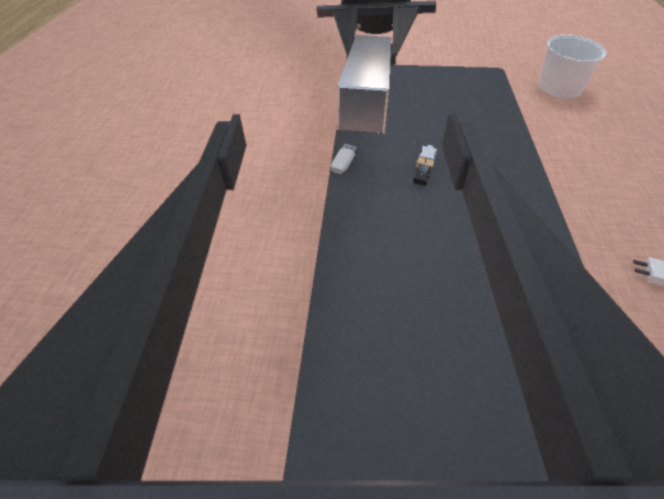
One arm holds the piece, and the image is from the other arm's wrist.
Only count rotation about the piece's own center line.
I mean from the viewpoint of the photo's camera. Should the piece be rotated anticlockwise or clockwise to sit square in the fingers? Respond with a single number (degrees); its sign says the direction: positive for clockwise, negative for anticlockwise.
-6
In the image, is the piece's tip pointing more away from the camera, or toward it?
toward
